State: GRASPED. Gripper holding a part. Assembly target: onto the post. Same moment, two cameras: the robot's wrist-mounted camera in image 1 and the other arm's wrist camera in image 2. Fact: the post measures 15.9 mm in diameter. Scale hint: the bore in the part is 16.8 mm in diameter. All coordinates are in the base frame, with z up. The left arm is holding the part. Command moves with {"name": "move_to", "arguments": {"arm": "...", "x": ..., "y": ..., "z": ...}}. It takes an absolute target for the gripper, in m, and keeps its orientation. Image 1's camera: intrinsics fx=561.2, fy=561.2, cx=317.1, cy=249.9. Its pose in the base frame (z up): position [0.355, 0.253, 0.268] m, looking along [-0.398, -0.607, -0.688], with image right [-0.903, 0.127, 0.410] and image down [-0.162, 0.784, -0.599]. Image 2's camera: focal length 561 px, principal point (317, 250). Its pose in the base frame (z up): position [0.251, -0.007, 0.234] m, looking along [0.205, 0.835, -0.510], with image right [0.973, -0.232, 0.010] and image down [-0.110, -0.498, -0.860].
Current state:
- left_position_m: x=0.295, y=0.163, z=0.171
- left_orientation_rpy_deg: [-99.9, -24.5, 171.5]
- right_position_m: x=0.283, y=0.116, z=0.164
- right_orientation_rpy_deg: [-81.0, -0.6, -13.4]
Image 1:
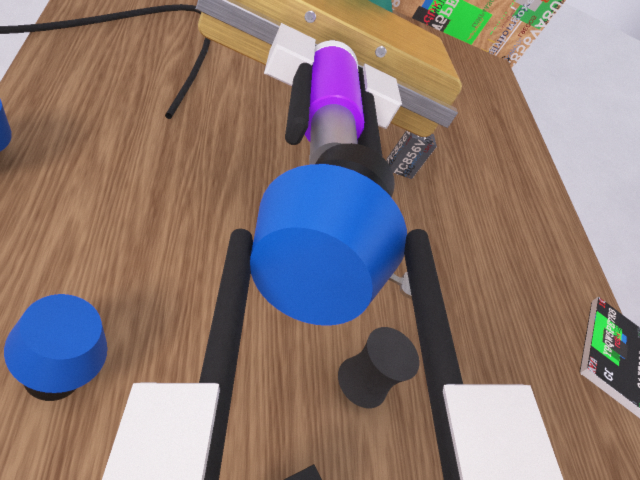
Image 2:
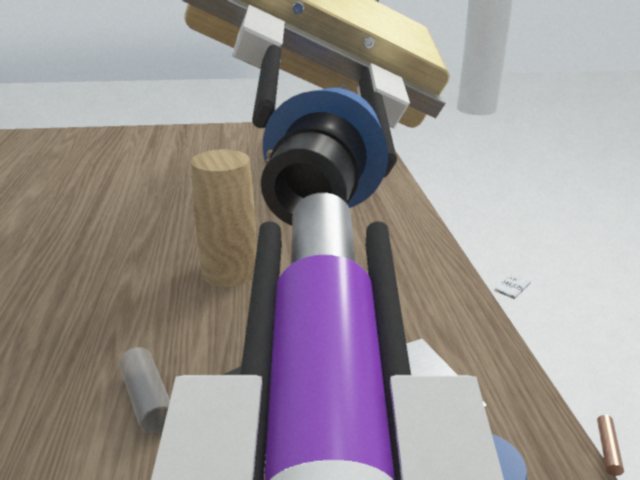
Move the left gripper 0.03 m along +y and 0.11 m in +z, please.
{"name": "move_to", "arguments": {"arm": "left", "x": 0.295, "y": 0.193, "z": 0.281}}
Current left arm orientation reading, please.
[-99.9, -24.5, 171.5]
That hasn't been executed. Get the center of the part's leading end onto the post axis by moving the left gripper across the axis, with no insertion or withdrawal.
{"name": "move_to", "arguments": {"arm": "left", "x": 0.300, "y": 0.162, "z": 0.169}}
